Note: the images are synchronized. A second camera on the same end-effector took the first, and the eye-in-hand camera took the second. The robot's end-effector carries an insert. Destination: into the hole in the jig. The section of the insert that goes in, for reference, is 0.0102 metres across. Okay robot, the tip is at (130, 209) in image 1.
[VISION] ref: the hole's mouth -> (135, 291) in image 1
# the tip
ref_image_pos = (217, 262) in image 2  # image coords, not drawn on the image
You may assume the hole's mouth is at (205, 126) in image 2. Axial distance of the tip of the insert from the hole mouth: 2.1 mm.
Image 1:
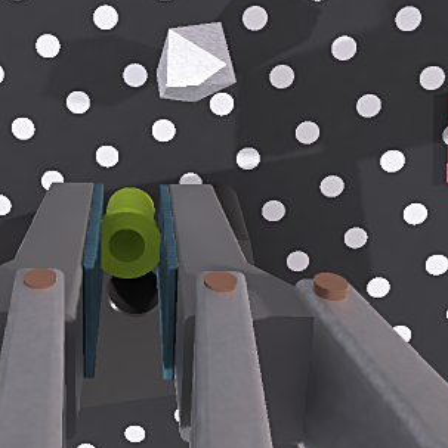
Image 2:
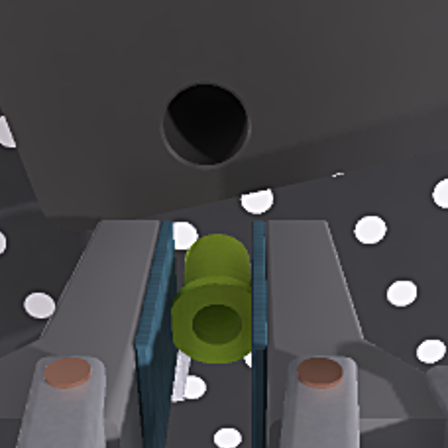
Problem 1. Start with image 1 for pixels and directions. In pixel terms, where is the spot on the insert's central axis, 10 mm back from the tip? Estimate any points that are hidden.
(128, 229)
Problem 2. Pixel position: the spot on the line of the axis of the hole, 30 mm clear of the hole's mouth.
(128, 384)
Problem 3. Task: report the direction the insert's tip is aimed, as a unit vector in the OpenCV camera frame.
[0.05, -0.22, 0.97]
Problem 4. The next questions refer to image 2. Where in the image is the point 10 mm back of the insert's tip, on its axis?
(217, 297)
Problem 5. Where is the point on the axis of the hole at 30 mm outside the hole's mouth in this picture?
(203, 216)
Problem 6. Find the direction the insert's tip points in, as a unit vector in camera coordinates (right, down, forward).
[-0.04, -0.53, 0.85]
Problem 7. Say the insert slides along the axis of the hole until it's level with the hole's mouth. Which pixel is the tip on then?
(217, 256)
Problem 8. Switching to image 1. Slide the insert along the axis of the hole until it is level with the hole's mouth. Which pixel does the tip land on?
(131, 205)
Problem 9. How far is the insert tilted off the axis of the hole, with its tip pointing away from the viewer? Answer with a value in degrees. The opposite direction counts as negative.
2
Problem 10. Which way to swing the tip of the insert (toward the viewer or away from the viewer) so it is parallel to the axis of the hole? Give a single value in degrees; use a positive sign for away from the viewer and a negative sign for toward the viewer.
-2
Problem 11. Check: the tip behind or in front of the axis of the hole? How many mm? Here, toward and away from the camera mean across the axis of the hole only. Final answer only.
In front, 21 mm
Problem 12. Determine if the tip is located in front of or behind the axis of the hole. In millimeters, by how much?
In front, 21 mm
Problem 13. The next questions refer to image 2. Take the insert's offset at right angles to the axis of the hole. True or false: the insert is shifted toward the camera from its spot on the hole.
False
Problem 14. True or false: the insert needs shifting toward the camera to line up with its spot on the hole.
True
